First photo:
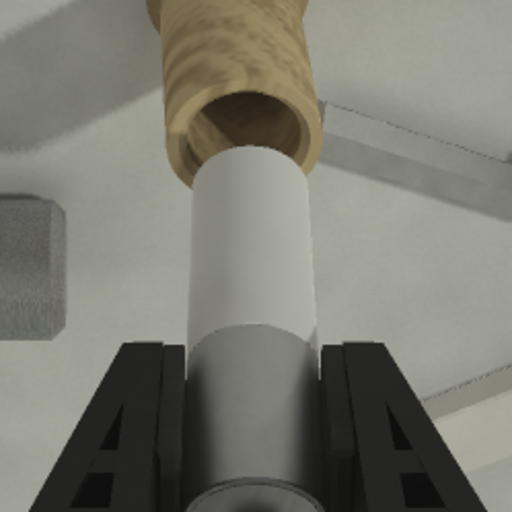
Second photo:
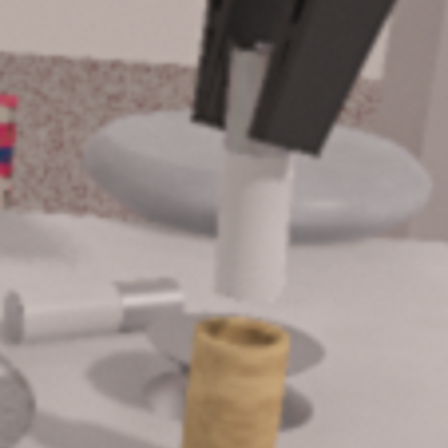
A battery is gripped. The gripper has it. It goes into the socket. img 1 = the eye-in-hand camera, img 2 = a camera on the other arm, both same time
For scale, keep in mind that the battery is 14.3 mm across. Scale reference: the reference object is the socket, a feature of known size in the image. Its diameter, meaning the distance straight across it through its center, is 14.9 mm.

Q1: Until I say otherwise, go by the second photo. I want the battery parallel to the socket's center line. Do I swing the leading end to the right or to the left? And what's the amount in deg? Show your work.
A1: Leading end at (247, 292)
50 mm back along its center line: (267, 50)
If it were straight, that would be at (277, 53)
The difference has a component of 9.3 px to the left
At about 5.08 px/mm, that's 9.3 / 5.08 = 1.8 mm
Its tail end leans asin(1.8 / 50) = 2° that way, so its leading end points to the right
Answer: 2° left
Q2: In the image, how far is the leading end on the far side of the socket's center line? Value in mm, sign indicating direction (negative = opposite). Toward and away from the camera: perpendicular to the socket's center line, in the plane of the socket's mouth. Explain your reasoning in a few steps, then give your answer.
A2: The second photo: leading end at (247, 292), socket at (242, 332)
The first photo: leading end at (249, 189), socket at (244, 143)
Let g be the gap along the axis, d the offset away from the second photo's camera, and s the offset to the right in the second photo
s ≈ 0.0 mm
In the second photo it looks 8.6 mm out along the axis: 0.95 g + 0.33 d = 8.6
In the first photo it looks 0.0 mm across the axis (right is positive): -0.76 d + 0.65 s = 0.0
Solving: g = 9.1 mm, d = 0.0 mm
Answer: 0.0
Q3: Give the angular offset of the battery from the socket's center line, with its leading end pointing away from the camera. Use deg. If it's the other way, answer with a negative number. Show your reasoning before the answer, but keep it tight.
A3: If it were straight, the battery would be seen about 72° from end-on
It's seen about 76° from end-on
Its tail end leans 76 - 72 = 4° further from the camera, so its leading end points nearer to the camera
Answer: -4
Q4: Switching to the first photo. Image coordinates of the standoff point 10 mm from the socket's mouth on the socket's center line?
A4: (250, 194)
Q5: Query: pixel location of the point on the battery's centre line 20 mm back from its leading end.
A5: (251, 304)
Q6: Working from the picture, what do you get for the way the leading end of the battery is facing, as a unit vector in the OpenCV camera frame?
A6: [0.00, -0.66, 0.75]
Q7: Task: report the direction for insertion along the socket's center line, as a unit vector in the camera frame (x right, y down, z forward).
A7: [-0.07, -0.66, 0.75]
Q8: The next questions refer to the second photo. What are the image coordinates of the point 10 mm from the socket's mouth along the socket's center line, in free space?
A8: (247, 288)
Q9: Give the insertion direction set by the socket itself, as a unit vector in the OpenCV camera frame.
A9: [-0.07, 0.94, 0.34]
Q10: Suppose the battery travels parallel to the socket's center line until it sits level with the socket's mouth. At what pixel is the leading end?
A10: (242, 332)
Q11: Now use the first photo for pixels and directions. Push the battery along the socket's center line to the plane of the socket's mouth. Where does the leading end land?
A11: (244, 143)
